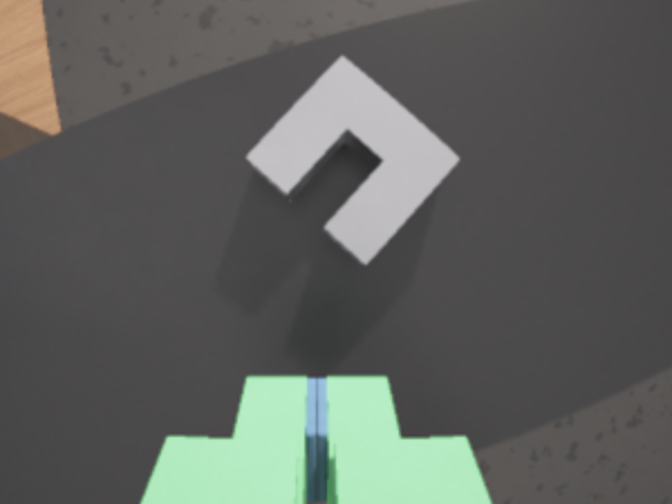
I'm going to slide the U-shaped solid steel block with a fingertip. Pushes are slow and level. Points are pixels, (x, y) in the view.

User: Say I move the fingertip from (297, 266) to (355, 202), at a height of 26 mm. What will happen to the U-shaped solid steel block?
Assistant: It slides, and turns counterclockwise by about 25° (seen from above).
